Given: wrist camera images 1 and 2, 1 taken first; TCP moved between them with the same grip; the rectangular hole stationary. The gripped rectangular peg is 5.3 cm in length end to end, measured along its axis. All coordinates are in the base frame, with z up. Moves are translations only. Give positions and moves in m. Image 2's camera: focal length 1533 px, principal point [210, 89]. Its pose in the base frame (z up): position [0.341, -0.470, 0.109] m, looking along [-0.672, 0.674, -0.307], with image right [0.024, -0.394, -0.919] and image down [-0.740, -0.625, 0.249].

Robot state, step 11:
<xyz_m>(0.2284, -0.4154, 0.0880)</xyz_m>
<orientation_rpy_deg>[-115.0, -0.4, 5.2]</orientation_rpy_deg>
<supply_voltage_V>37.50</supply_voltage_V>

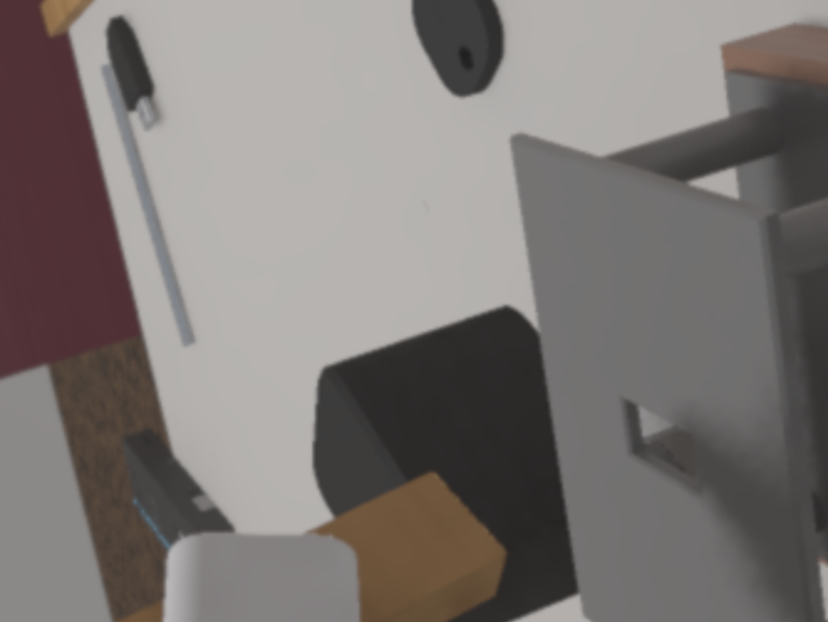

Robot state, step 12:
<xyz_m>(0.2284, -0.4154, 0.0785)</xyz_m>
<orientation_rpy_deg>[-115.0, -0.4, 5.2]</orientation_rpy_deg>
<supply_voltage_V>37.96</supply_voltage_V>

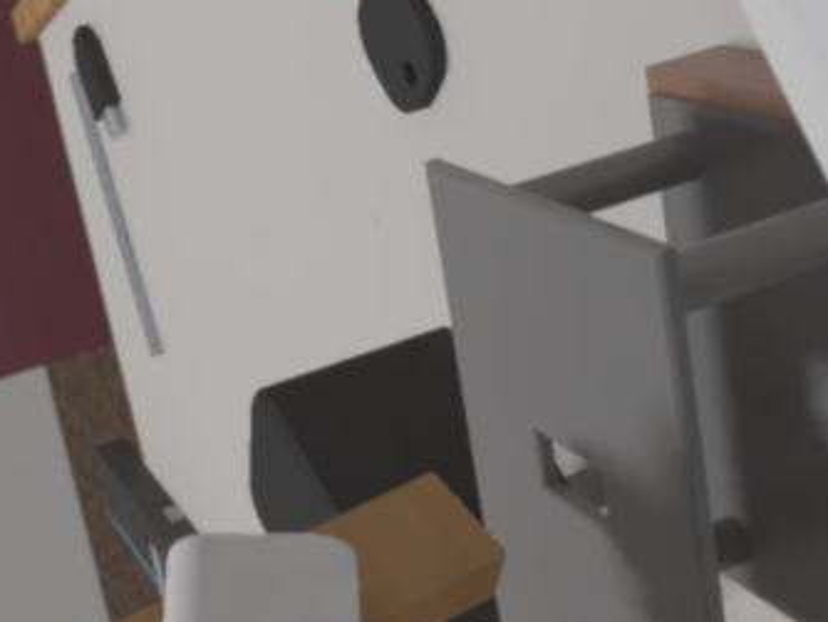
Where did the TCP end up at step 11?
(0.2284, -0.4154, 0.0880)
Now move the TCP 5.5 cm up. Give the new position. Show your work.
Now at (0.2284, -0.4154, 0.0785)
Move by (0.0000, 0.0000, 0.0550)
x: 0.2284 + 0.0000 = 0.2284
y: -0.4154 + 0.0000 = -0.4154
z: 0.0785 + 0.0550 = 0.1335
Final answer: (0.2284, -0.4154, 0.1335)
